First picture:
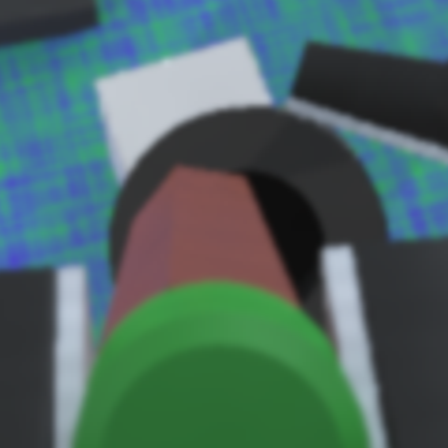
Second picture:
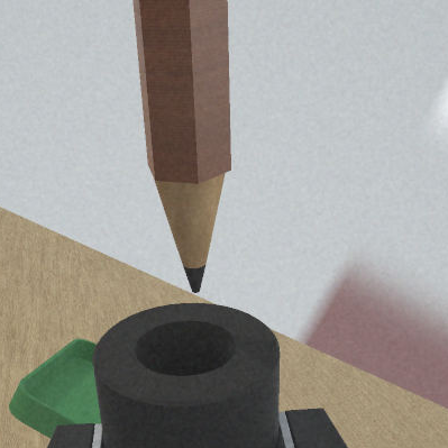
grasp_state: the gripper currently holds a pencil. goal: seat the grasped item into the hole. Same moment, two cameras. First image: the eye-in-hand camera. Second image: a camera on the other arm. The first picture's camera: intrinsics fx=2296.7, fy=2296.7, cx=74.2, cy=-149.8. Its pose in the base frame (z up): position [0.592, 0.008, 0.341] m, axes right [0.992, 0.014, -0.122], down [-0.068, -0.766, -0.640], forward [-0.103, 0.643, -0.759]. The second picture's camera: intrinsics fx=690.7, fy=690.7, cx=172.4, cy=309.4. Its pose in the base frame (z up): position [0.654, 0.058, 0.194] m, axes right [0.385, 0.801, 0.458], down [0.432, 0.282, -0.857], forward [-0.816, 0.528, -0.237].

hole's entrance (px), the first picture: (248, 248)
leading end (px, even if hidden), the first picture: (200, 213)
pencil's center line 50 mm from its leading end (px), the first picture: (205, 275)
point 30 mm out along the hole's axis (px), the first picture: (233, 274)
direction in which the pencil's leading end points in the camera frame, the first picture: [0.05, 0.08, 1.00]
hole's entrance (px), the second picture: (185, 346)
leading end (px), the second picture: (195, 290)
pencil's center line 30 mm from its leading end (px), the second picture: (182, 52)
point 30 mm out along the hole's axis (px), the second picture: (170, 111)
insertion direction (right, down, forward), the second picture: [0.06, 0.87, 0.49]
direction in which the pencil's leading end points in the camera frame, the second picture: [0.07, 0.83, 0.55]
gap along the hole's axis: 5.6 mm
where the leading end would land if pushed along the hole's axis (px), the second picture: (197, 327)
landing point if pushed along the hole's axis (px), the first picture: (203, 210)
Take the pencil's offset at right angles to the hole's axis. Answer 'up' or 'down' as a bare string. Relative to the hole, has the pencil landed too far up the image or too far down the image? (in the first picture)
up
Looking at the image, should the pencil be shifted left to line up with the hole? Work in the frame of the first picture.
No
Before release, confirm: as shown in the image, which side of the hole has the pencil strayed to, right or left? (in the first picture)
Left
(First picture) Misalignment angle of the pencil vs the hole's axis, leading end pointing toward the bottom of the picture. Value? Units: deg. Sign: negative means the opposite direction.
-1.6
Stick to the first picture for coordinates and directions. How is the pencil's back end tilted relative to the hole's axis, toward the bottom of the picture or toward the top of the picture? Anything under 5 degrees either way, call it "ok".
ok
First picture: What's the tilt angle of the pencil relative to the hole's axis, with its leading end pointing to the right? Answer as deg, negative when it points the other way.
-3.5
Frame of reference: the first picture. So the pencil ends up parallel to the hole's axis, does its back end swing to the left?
yes
